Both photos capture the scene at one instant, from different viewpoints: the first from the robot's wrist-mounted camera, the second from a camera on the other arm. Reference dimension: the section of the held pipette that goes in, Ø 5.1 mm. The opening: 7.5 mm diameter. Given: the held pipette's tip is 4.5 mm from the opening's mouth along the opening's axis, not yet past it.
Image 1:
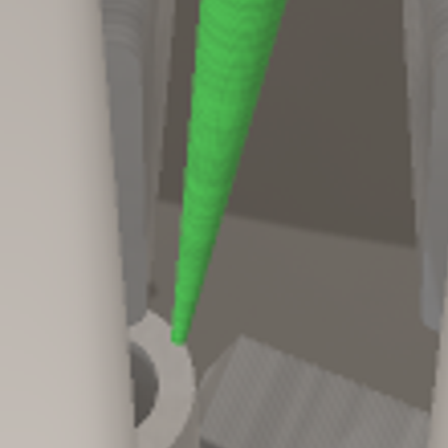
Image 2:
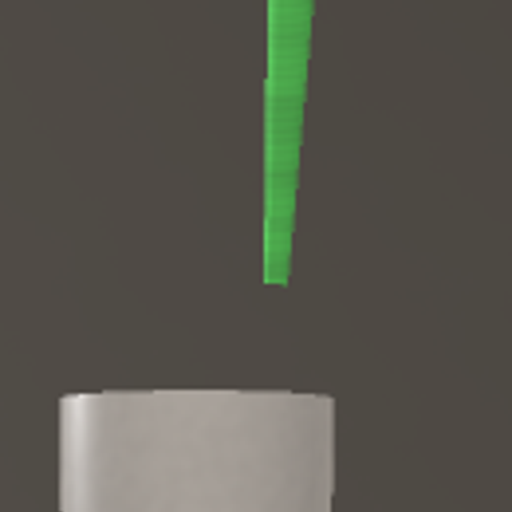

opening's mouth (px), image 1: [103, 386]
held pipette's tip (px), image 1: [179, 338]
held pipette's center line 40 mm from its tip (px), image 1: [237, 30]
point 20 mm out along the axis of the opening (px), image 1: [82, 258]
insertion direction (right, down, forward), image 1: [0.00, 0.64, 0.77]
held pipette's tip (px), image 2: [275, 284]
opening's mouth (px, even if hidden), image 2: [196, 399]
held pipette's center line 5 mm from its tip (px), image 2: [282, 160]
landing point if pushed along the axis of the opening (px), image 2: [275, 393]
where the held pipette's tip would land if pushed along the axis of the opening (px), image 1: [181, 365]

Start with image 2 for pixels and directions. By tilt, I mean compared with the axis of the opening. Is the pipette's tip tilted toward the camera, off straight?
No.

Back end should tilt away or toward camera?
away

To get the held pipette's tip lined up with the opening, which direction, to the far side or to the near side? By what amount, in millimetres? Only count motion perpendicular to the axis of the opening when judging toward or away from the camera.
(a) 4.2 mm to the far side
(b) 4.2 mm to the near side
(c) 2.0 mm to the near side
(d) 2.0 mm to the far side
a

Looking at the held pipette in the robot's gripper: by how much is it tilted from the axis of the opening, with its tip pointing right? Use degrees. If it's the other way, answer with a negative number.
-3

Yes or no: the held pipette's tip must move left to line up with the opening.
yes
